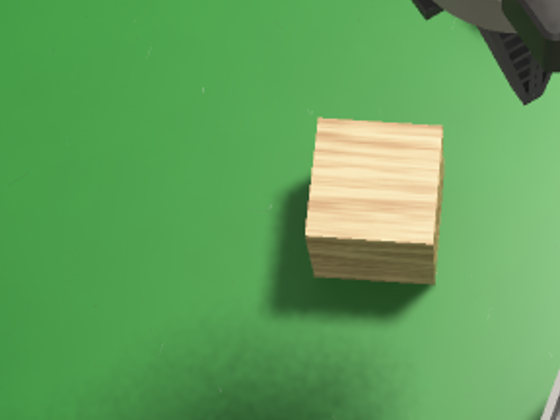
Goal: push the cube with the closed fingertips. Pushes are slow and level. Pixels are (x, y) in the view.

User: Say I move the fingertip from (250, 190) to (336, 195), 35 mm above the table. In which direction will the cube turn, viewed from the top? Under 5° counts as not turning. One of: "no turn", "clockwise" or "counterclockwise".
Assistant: no turn
